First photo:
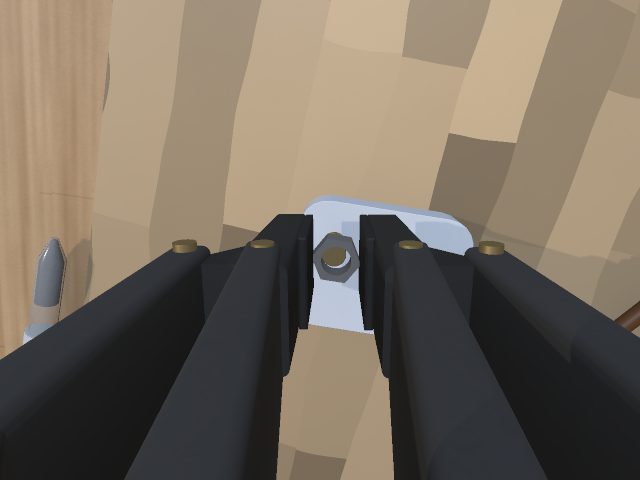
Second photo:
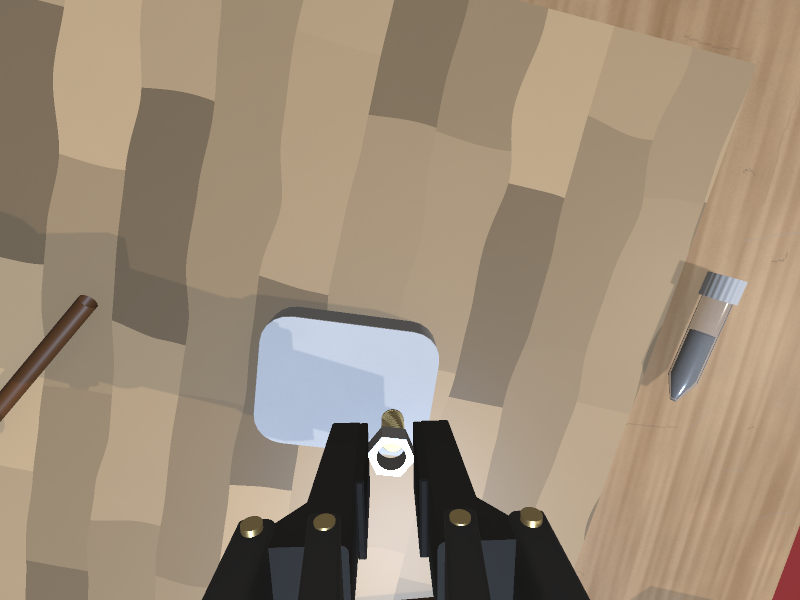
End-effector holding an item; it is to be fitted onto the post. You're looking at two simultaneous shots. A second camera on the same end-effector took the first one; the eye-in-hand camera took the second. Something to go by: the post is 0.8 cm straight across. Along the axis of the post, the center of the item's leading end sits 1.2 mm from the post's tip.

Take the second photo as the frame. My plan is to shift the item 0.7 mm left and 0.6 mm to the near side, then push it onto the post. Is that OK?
Not yet. That move goes the wrong way. Move the item 0.7 mm right and 0.6 mm to the near side. Then push it straight on.
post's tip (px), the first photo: (333, 255)
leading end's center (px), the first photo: (336, 254)
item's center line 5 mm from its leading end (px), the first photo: (336, 259)
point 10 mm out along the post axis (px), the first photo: (333, 265)
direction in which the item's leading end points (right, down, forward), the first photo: [0.03, -0.26, 0.97]
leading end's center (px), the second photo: (391, 445)
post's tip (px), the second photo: (393, 441)
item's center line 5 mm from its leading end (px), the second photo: (391, 453)
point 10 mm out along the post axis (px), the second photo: (393, 459)
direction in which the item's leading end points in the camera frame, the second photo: [-0.03, -0.23, 0.97]
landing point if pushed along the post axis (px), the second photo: (390, 443)
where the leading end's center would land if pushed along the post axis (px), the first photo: (336, 253)
